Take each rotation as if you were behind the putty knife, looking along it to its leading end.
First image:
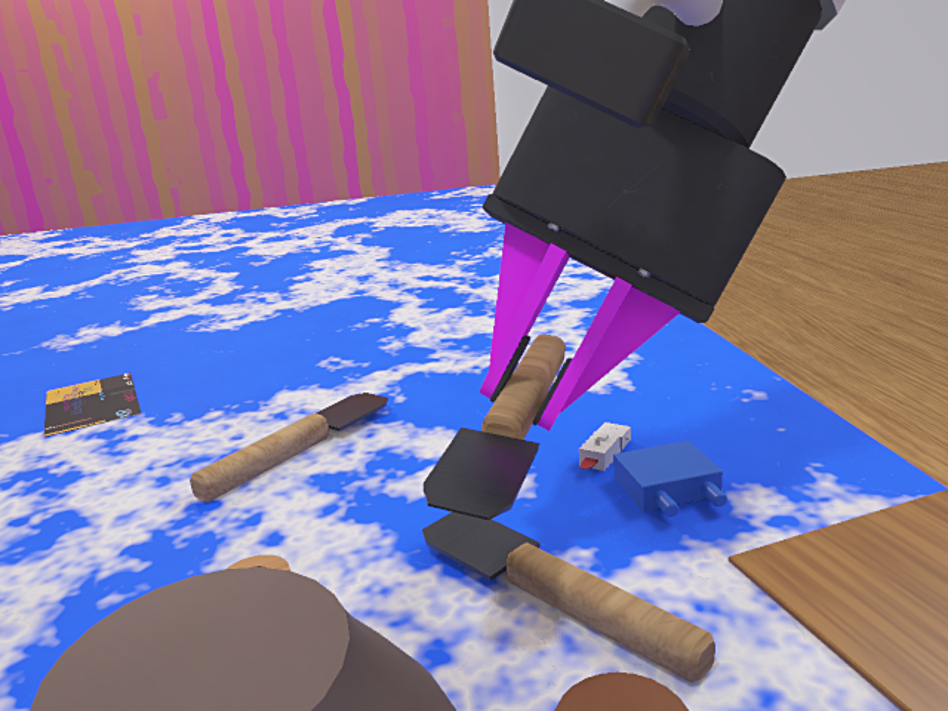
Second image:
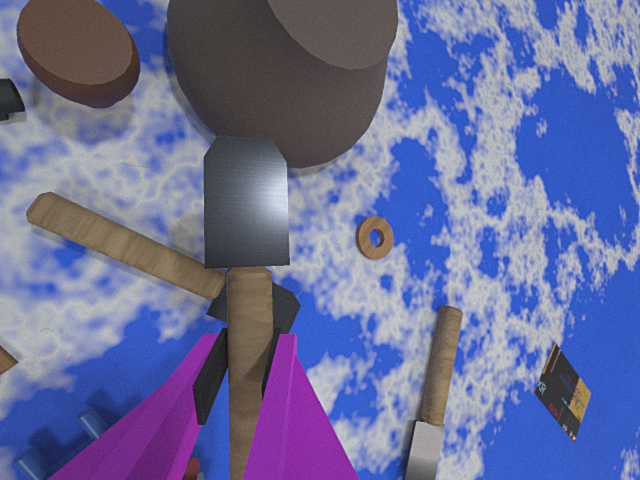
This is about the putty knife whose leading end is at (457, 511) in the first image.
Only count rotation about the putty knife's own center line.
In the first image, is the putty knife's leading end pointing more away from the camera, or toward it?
toward

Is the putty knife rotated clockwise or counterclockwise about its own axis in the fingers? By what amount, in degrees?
clockwise, 19.1°
